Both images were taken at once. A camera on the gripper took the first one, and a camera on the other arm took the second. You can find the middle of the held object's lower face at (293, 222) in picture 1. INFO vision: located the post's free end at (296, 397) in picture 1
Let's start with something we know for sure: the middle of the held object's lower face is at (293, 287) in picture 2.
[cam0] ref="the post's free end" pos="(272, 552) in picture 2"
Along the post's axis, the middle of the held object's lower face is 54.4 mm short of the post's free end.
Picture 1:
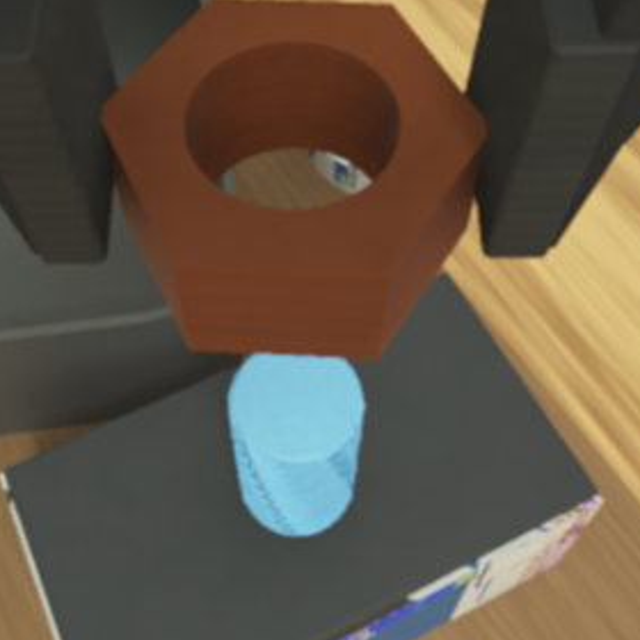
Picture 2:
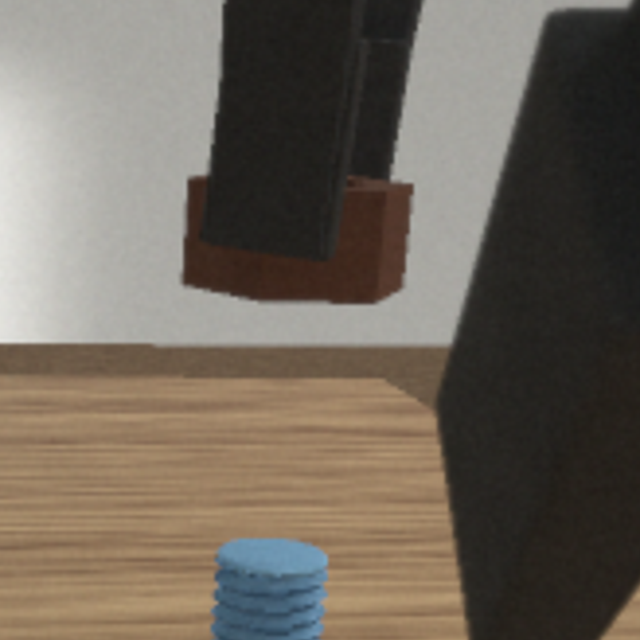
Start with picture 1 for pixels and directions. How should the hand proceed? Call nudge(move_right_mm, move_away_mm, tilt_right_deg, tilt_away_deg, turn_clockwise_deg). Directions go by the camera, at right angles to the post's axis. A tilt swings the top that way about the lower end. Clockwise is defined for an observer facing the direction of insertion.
nudge(0.0, 0.0, 0, 0, 0)
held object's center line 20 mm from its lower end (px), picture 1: (292, 122)
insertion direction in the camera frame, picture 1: [0.01, 0.56, 0.83]
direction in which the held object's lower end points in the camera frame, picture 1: [0.01, 0.56, 0.83]
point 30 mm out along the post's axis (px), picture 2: (283, 410)
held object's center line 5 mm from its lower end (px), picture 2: (295, 262)
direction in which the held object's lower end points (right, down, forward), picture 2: [-0.04, 0.94, 0.33]
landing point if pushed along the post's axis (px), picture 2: (272, 552)
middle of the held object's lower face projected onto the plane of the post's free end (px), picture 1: (296, 397)
